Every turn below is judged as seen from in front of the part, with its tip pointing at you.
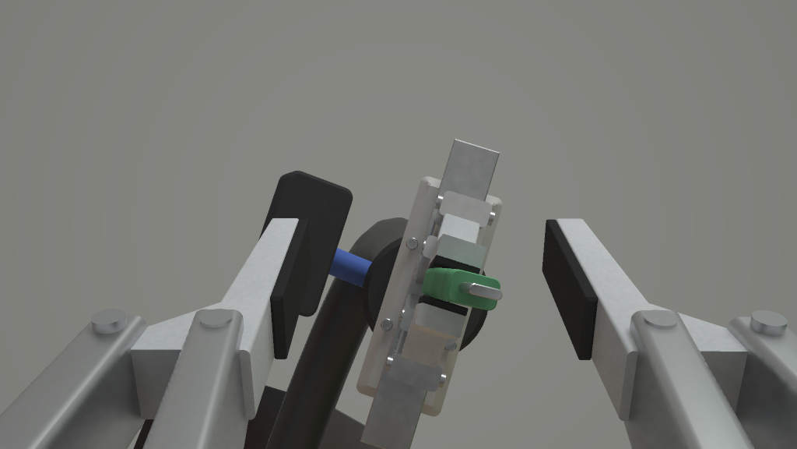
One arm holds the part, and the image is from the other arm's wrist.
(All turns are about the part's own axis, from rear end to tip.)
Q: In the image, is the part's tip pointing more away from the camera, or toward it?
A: Toward
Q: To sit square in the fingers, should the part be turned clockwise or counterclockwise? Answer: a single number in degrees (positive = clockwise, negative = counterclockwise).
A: +4.4
